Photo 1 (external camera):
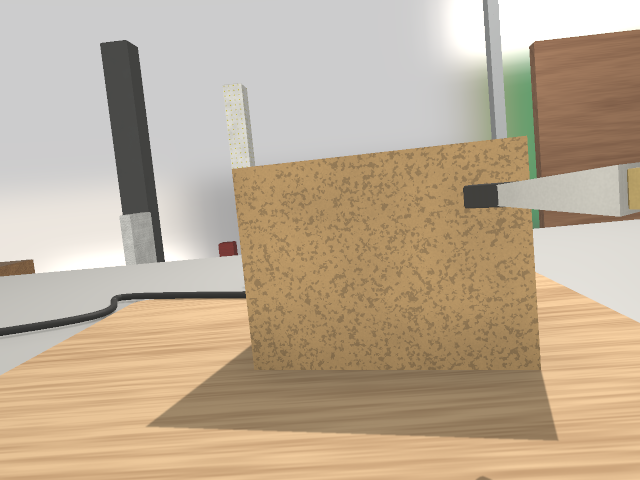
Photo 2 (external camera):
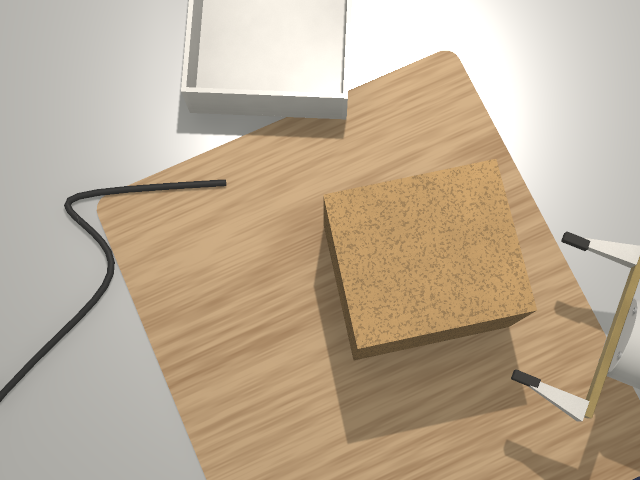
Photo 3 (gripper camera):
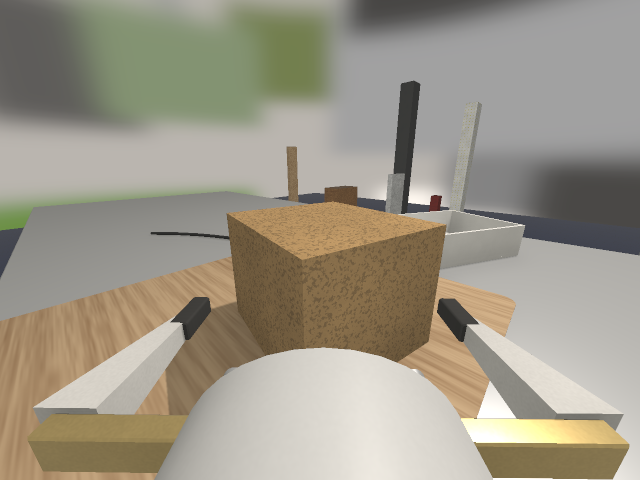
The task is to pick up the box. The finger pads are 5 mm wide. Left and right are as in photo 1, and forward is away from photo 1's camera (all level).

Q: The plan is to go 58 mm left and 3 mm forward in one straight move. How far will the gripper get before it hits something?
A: About 39 mm
